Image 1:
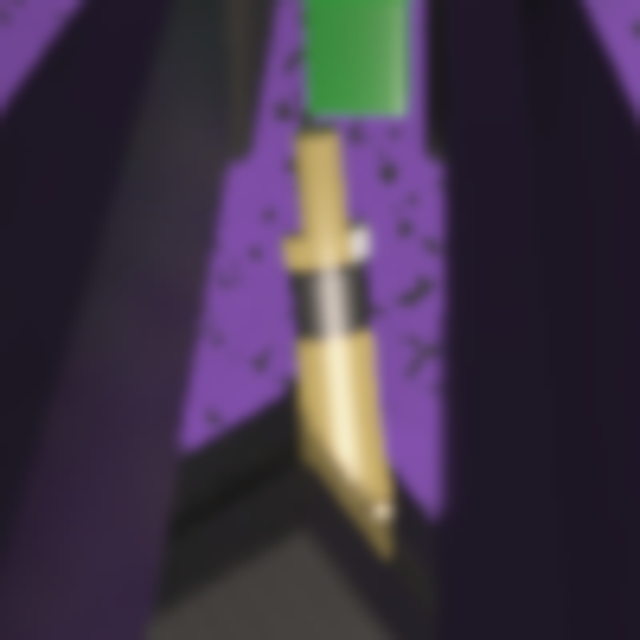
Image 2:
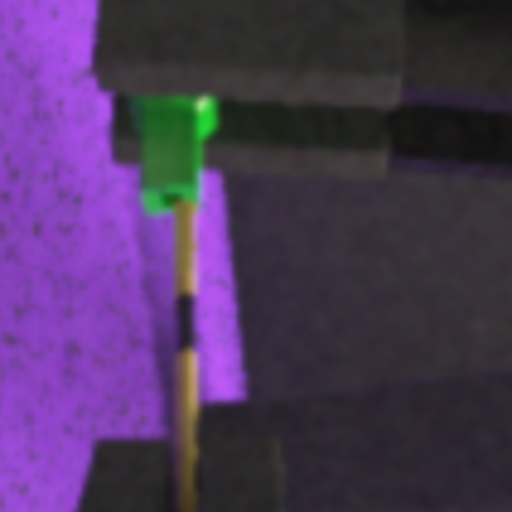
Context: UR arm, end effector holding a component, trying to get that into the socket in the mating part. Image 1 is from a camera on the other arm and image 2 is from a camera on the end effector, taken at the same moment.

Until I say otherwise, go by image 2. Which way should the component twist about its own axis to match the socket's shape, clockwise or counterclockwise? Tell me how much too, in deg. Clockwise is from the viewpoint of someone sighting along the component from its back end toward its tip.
Hard to tell from this view: probably between 5 degrees clockwise and 30 degrees counterclockwise. I'd look again from closer, or from another side.
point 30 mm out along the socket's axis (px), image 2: (167, 475)
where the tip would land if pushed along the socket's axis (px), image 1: (315, 104)
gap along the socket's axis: 2.1 mm
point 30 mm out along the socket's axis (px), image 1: (358, 461)
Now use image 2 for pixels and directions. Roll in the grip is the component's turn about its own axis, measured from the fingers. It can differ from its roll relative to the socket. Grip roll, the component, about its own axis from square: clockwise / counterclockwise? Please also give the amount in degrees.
Can't tell exactly from this view: somewhere between 38 degrees clockwise and 4 degrees clockwise. I'd look again from closer, or from another side.
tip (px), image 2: (184, 206)
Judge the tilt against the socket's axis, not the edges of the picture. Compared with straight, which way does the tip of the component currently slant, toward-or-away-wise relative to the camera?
Toward the camera
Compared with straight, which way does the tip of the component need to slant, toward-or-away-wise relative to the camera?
Away from the camera
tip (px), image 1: (315, 130)
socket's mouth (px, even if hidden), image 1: (358, 94)
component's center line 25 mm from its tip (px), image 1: (343, 441)
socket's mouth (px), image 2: (171, 200)
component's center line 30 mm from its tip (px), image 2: (186, 494)
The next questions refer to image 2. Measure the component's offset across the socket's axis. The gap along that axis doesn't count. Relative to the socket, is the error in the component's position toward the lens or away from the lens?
Toward the lens
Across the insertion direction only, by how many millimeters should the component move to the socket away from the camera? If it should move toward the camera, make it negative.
+3.1 mm
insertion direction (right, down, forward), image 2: [0.00, -0.93, 0.35]
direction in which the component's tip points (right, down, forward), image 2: [-0.01, -0.96, 0.28]
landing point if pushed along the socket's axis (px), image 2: (184, 188)
